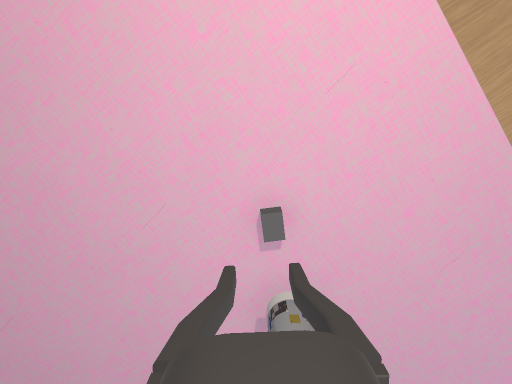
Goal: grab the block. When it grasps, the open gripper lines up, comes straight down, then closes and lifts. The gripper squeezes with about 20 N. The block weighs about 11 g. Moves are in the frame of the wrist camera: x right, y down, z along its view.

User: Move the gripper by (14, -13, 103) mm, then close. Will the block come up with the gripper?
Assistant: Yes

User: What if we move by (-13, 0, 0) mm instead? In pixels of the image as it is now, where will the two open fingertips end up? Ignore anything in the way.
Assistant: (216, 275) and (269, 272)

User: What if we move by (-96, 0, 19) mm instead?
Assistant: (110, 267) and (158, 265)

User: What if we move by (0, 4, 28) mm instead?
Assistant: (238, 269) and (284, 267)

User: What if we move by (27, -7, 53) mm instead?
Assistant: (270, 248) and (312, 247)
